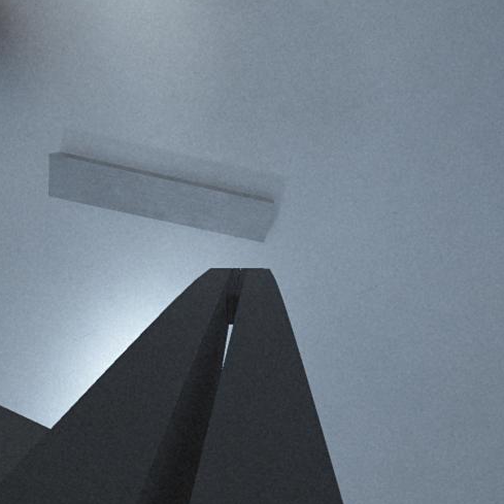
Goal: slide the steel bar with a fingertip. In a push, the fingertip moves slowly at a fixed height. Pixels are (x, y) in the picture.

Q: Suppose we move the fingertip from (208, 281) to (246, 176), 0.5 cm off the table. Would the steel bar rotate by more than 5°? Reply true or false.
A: true

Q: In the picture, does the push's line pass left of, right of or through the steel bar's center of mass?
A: Right of it

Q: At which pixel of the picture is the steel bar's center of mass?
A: (163, 197)
